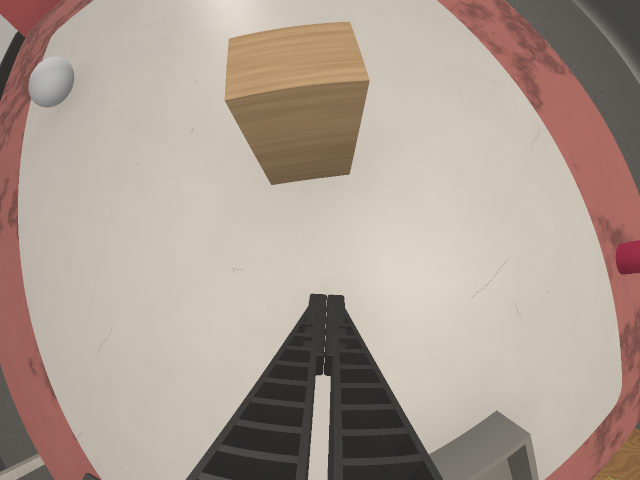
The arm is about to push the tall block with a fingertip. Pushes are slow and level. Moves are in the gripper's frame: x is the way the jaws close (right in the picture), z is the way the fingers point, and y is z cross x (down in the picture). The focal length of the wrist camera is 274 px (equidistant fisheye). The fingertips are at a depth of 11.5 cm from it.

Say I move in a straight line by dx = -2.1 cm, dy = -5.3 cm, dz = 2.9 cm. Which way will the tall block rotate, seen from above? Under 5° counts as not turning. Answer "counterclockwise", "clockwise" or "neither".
clockwise
